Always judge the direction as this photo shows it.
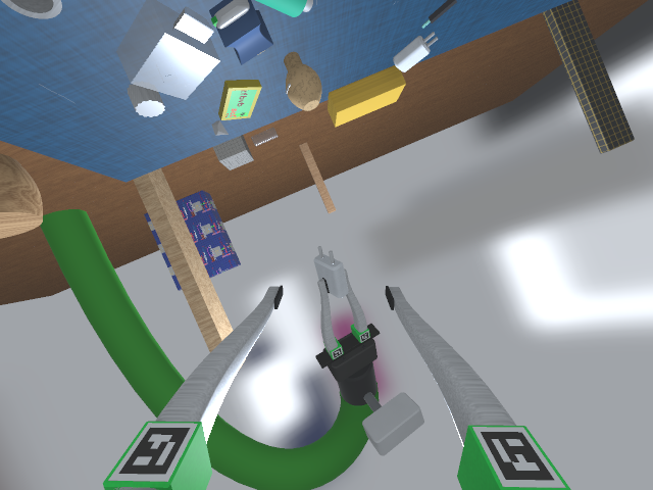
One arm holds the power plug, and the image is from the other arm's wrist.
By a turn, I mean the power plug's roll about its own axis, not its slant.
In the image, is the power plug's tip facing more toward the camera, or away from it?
Toward

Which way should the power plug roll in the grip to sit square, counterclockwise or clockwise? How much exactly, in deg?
Clockwise, 14°
